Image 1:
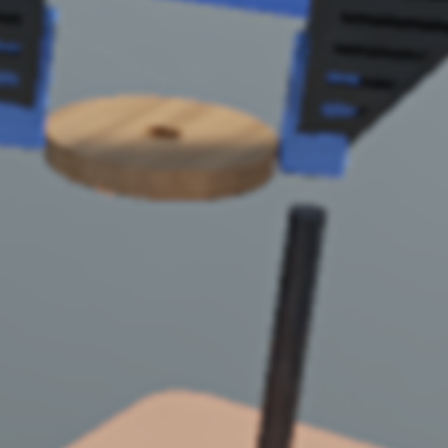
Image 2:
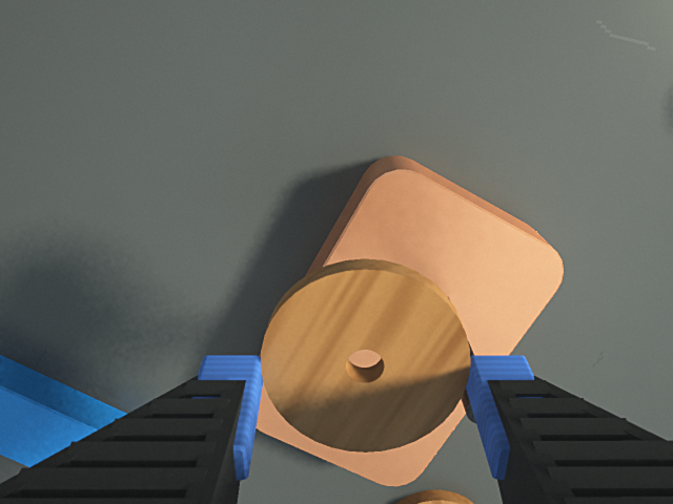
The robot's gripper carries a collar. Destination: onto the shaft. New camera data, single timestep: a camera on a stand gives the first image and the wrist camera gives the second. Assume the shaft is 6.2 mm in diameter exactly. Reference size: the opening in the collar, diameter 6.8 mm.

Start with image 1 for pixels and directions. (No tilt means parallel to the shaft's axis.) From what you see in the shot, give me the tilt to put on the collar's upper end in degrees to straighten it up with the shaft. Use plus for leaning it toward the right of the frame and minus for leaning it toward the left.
1.7°
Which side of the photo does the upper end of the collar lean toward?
The left.
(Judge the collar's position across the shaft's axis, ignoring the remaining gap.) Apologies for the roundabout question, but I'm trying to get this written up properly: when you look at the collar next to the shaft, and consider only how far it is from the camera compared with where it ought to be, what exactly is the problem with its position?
It's too far from the camera
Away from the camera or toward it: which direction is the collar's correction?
Toward the camera.
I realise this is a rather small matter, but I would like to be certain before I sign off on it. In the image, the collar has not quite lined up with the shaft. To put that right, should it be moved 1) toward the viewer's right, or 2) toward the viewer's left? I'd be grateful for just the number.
1
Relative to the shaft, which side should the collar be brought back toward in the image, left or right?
Right
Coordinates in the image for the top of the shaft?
(308, 210)
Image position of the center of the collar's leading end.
(158, 163)
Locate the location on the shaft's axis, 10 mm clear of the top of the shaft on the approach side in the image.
(317, 149)
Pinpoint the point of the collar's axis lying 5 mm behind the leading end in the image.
(161, 134)
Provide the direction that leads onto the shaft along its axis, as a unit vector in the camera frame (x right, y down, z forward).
[-0.06, 0.92, 0.39]
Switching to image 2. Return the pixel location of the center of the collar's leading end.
(364, 351)
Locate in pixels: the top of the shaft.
(481, 410)
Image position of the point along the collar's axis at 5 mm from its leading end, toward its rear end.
(365, 365)
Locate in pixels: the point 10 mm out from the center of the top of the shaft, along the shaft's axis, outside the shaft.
(495, 444)
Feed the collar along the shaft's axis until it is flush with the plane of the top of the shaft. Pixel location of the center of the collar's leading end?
(364, 349)
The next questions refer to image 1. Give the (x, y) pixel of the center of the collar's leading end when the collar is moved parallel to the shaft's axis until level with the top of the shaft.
(158, 167)
